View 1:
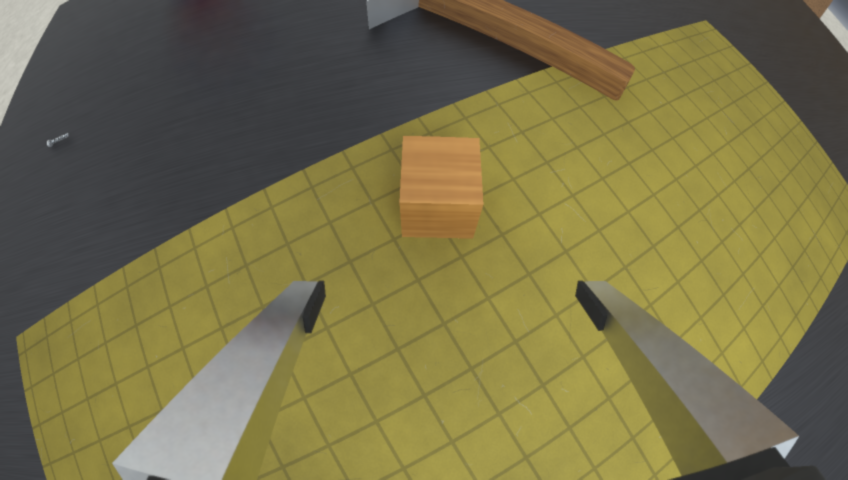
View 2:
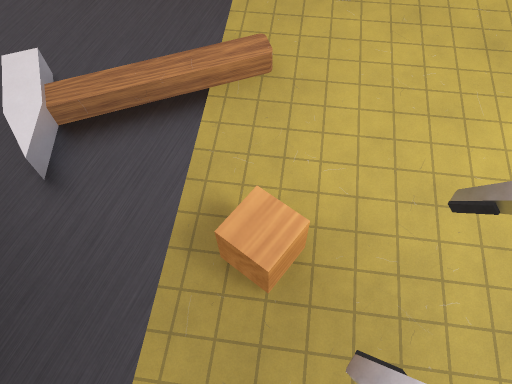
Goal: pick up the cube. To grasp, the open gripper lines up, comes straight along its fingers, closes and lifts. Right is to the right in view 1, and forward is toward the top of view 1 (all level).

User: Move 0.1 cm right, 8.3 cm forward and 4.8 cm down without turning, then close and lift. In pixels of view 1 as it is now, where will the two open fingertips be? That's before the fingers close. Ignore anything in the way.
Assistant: [365, 144] and [514, 146]

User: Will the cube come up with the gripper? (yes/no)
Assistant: yes

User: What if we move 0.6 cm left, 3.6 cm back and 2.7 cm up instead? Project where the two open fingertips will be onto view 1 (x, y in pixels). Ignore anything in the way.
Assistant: [255, 423] and [608, 420]

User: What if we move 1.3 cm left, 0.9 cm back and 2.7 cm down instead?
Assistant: [300, 337] and [511, 339]
